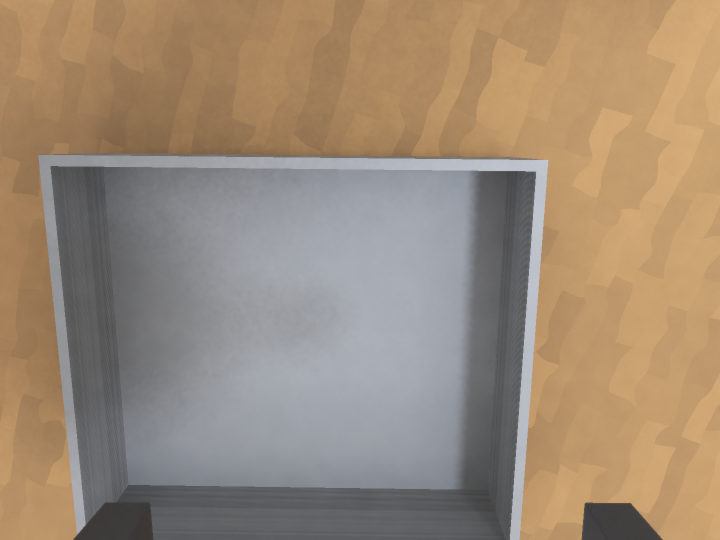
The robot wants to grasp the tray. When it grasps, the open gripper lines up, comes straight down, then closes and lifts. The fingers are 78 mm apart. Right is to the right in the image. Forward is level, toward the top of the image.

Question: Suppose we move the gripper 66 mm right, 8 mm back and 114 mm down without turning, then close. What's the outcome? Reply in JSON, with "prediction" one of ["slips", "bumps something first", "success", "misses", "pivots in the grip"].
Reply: {"prediction": "misses"}

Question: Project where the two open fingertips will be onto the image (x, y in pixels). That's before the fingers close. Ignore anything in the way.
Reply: (437, 351) and (647, 351)

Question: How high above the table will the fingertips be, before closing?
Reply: 52 mm

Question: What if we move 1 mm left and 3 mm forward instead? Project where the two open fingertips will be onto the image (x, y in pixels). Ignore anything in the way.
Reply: (147, 509) and (581, 509)

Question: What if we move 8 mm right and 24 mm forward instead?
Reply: (188, 400) and (641, 399)

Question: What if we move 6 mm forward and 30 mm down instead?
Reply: (198, 419) and (538, 418)
